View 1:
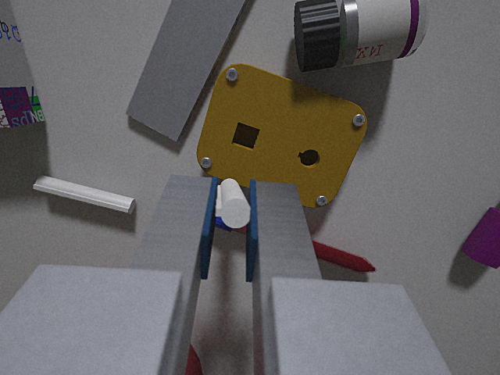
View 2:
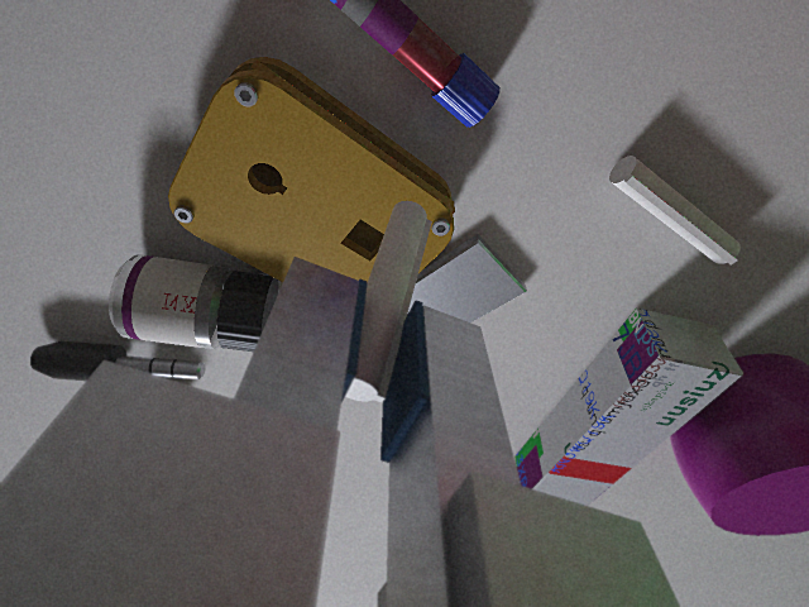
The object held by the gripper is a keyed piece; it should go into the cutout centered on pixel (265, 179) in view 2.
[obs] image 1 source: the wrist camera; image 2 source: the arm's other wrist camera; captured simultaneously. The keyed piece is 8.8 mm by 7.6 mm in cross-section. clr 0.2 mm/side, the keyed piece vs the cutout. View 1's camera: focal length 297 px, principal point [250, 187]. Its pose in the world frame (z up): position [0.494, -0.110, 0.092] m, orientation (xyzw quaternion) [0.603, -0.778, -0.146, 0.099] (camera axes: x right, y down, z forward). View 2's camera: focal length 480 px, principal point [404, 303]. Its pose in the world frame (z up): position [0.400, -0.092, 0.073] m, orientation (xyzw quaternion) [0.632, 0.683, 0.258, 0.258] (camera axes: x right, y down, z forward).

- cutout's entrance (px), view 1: [310, 158]
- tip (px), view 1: [229, 188]
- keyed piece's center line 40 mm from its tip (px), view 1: [235, 210]
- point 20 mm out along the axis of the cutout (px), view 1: [319, 173]
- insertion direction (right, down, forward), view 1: [0.02, -0.35, 0.94]
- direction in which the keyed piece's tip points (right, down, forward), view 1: [-0.11, -0.14, 0.98]
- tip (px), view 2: [409, 214]
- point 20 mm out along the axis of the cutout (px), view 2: [241, 227]
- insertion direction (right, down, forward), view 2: [0.03, -0.68, 0.73]
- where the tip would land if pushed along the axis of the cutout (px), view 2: [410, 188]
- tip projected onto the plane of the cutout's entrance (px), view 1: [231, 178]

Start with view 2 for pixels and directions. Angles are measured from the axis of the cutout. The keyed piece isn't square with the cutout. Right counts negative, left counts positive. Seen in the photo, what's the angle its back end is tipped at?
7°

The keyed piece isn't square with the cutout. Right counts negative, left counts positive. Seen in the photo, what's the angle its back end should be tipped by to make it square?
-7°

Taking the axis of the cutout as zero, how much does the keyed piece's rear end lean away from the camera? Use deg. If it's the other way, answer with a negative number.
12

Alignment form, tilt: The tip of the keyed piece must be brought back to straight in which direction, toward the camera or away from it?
The tip must be brought back 12° away from the camera.

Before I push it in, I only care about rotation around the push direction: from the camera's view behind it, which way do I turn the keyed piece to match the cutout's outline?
Clockwise

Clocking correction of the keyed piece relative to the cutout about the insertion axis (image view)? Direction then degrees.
CW 14 deg

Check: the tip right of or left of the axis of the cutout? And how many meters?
right, 0.0329 m

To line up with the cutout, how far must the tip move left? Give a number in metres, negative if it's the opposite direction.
0.0329
